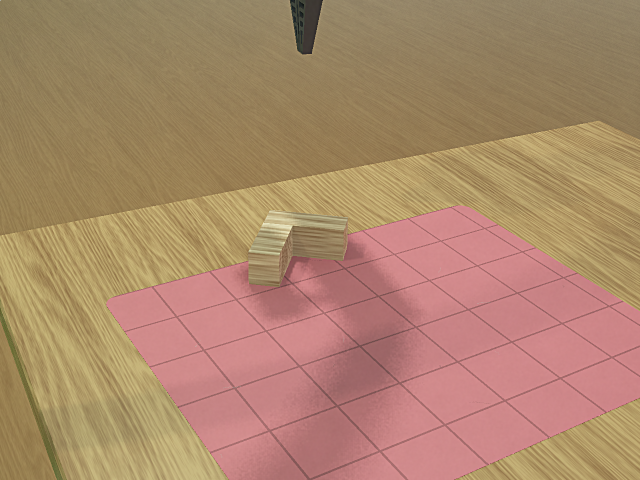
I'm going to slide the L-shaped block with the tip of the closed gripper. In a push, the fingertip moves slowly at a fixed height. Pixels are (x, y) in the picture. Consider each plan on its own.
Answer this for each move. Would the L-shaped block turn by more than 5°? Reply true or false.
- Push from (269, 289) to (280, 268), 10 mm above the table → false
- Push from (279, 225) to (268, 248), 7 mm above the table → true
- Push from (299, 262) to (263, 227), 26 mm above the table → true
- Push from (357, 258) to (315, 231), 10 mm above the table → true
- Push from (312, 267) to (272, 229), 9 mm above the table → true
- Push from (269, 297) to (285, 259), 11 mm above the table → false
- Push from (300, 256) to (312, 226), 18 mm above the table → true
